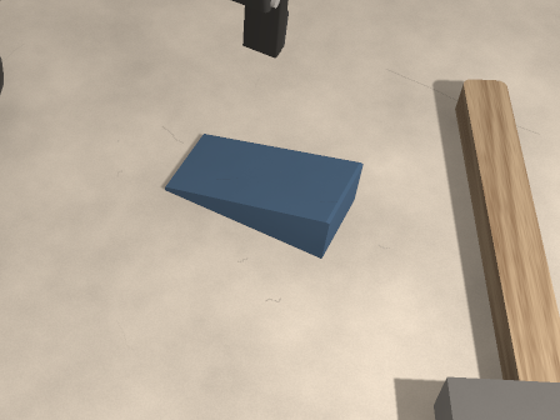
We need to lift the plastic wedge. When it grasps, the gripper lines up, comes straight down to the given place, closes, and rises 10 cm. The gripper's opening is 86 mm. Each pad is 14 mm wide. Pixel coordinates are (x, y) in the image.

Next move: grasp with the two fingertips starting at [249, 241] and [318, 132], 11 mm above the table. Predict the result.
It's held firmly, and lifts cleanly.
